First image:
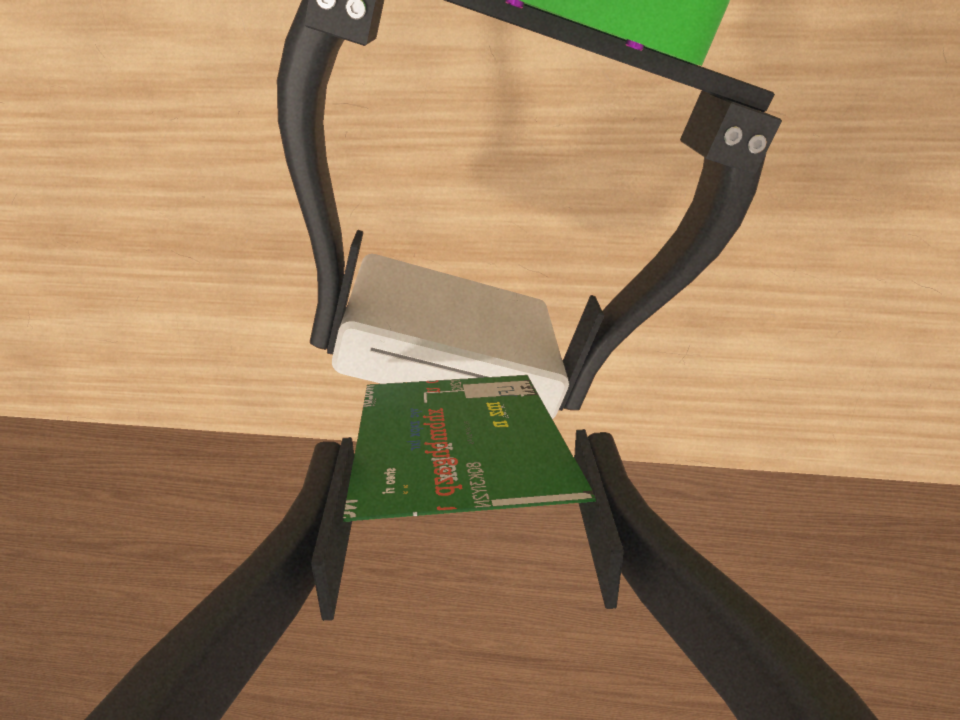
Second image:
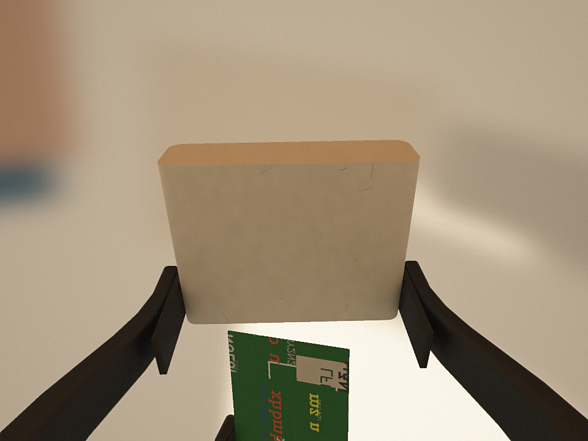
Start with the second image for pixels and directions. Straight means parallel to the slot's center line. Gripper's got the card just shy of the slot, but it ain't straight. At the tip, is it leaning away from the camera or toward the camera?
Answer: Away
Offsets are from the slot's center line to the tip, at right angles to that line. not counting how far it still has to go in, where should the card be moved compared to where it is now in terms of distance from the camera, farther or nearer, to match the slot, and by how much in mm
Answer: farther, 2.7 mm
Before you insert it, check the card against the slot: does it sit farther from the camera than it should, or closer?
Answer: Closer
